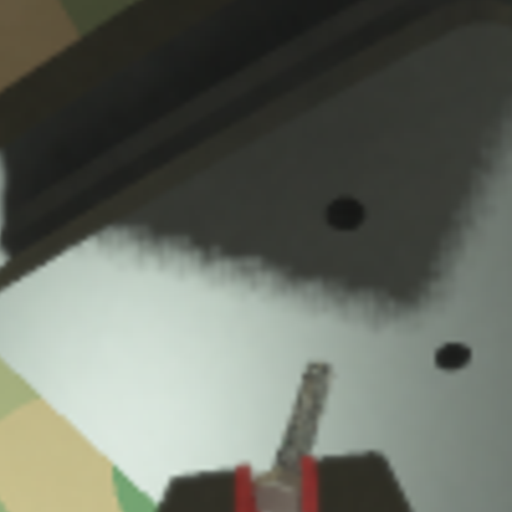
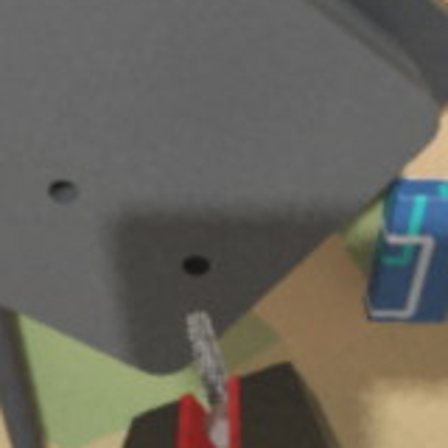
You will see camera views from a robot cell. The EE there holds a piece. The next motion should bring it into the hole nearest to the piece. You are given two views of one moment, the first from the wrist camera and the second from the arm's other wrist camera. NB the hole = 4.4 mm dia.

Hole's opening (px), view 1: [344, 214]
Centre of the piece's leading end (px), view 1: [320, 371]
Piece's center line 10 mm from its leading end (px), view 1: [297, 442]
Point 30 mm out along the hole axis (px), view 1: [362, 410]
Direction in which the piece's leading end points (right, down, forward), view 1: [0.27, -0.73, 0.63]
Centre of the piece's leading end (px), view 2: [197, 320]
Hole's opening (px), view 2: [196, 265]
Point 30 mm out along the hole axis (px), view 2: [188, 441]
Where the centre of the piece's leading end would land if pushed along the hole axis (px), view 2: [200, 231]
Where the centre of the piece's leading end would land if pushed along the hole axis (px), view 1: [314, 262]
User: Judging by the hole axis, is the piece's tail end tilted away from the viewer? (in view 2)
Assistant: No
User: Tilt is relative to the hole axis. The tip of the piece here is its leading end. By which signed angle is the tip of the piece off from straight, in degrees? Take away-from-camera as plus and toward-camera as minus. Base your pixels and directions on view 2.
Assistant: +7°
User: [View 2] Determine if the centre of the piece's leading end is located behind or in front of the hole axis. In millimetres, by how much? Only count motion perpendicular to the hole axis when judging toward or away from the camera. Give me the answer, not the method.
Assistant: In front, 7.0 mm
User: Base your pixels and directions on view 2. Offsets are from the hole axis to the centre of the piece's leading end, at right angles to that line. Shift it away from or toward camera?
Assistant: Away
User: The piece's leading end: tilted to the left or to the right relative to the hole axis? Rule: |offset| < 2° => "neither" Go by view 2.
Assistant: Left
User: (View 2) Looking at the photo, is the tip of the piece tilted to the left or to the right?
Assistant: To the left.
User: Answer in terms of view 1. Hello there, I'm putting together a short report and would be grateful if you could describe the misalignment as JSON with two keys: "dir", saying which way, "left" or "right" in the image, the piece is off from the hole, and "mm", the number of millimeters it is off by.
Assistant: {"dir": "left", "mm": 3.6}
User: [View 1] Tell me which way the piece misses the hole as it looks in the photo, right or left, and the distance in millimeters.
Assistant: Left, 3.6 millimeters
